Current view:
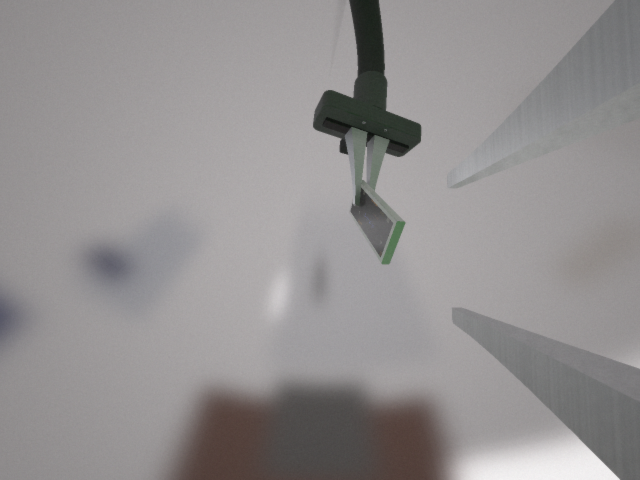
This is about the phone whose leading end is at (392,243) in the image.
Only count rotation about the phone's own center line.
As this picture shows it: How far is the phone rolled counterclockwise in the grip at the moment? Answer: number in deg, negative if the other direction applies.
+7

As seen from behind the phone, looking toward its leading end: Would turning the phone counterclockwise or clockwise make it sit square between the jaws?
Counterclockwise

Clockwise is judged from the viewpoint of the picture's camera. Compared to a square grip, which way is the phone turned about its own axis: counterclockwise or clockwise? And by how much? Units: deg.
Counterclockwise, 7°

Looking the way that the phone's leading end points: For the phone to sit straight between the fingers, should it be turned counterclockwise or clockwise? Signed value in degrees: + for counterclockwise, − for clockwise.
+7
